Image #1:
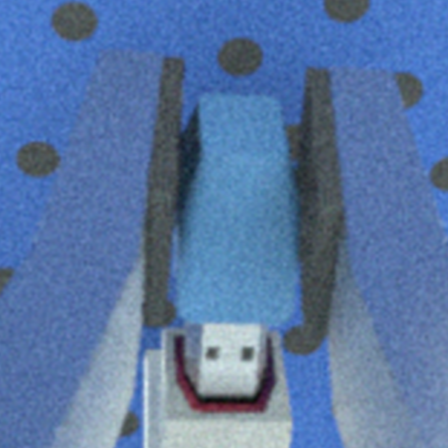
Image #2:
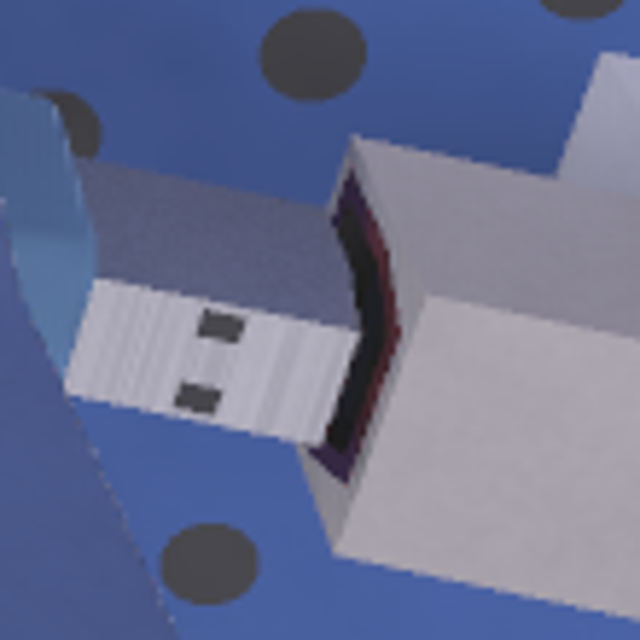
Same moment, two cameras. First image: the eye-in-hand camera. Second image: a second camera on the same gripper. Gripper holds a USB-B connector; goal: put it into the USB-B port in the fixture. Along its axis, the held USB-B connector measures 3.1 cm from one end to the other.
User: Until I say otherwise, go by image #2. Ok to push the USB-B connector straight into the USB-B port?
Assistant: Yes. It's lined up and straight, so push it straight in.
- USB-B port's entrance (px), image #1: x=225, y=373
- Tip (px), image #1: x=224, y=367
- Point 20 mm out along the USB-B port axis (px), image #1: x=237, y=219
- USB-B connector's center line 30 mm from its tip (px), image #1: x=241, y=128
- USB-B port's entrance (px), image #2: x=343, y=338
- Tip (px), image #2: x=324, y=337
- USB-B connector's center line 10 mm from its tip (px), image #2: x=92, y=289
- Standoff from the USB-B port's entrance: 0.8 mm
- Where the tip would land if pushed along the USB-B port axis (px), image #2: x=342, y=341
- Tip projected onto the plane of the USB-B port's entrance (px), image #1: x=223, y=373
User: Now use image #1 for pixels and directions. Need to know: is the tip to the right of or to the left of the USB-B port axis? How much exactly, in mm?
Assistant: Left, 0.2 mm
